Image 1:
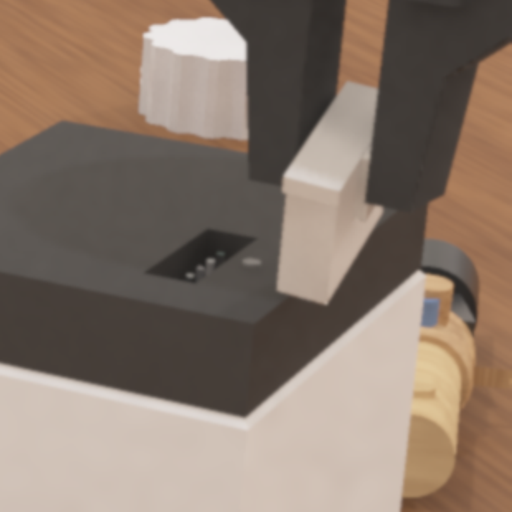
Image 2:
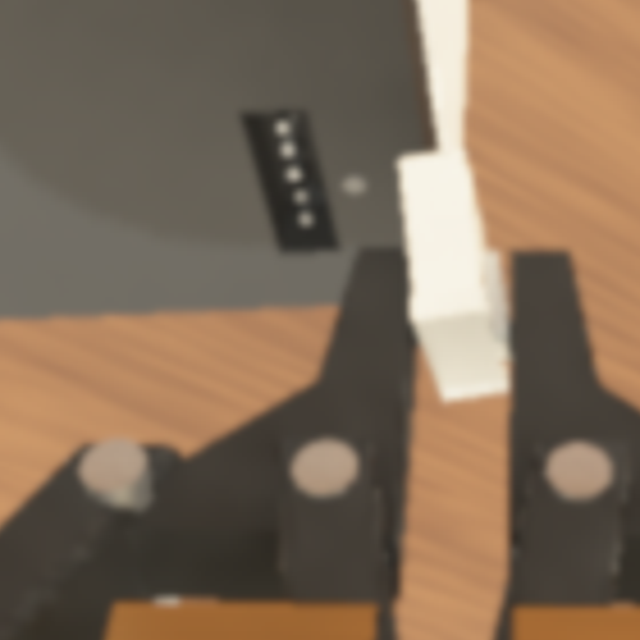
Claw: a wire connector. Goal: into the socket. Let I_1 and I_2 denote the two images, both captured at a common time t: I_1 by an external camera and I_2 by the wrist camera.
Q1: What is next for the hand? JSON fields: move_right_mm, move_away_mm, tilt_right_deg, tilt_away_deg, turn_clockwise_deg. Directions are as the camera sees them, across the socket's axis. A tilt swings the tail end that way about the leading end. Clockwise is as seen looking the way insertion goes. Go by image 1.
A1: {"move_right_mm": -13.8, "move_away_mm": 4.7, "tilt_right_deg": 0, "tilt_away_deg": 18, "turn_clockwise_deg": 2}
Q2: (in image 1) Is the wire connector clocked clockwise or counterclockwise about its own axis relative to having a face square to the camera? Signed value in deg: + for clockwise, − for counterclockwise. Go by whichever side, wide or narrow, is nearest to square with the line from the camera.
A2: 15.7
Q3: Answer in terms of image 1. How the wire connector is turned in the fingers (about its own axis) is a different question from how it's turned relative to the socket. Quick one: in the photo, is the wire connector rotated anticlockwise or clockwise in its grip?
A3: It's rotated anticlockwise in its grip.
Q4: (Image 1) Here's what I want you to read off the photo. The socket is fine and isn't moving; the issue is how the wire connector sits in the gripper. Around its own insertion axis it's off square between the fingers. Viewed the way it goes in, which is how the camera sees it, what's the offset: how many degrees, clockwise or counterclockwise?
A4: 5.4 degrees counterclockwise
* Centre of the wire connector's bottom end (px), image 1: (330, 253)
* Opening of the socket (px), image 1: (201, 255)
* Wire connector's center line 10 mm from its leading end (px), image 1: (338, 178)
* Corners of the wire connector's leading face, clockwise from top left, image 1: (333, 202), (381, 215), (326, 306), (276, 292)
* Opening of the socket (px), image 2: (292, 185)
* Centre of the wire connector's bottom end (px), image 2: (444, 200)
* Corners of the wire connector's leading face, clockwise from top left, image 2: (399, 156), (462, 147), (484, 237), (429, 246)
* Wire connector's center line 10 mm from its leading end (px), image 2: (456, 298)
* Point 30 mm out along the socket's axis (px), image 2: (248, 452)
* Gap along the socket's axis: 3.0 mm
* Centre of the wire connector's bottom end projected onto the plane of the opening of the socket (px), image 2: (446, 177)
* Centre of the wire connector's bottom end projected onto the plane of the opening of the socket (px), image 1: (327, 279)
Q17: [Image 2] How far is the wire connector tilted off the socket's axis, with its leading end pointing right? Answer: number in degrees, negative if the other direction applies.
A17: -10.0
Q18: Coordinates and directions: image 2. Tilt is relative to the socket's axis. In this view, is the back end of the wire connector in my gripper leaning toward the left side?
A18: No
